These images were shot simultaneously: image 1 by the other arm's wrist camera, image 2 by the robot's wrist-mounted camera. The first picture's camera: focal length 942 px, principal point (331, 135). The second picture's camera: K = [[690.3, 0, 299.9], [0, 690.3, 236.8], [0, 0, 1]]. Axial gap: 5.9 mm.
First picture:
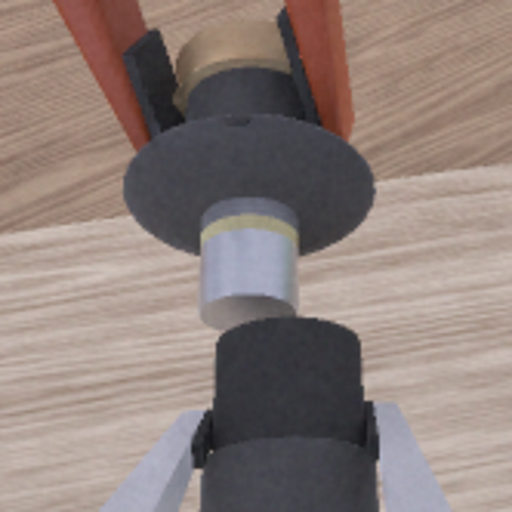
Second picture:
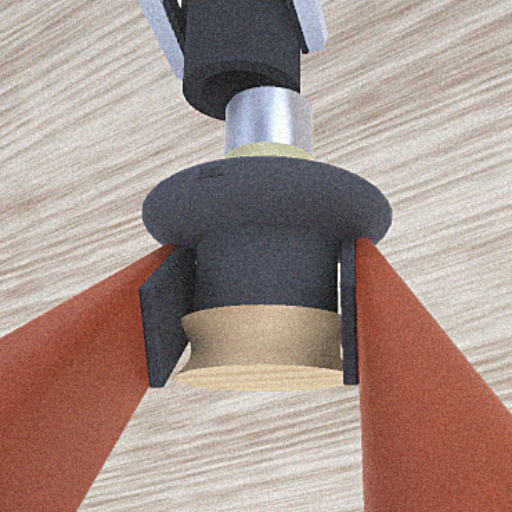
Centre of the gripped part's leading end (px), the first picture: (248, 315)
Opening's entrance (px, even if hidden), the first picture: (288, 346)
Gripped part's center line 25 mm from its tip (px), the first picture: (250, 197)
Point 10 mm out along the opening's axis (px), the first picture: (288, 295)
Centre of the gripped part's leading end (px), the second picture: (269, 108)
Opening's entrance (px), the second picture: (241, 94)
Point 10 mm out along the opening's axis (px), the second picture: (240, 134)
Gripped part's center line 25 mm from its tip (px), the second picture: (267, 218)
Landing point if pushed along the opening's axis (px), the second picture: (269, 84)
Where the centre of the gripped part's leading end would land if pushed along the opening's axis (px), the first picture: (247, 345)

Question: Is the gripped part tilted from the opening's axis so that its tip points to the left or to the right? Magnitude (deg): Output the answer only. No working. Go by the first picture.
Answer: 0°

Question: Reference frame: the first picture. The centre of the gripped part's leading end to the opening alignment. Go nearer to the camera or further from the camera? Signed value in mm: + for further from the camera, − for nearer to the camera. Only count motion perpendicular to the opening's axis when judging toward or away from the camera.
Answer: 0.6

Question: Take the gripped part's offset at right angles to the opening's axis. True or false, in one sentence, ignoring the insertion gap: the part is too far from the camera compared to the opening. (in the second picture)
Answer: False, it is not too far from the camera.

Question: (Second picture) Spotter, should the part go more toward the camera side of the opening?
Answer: No
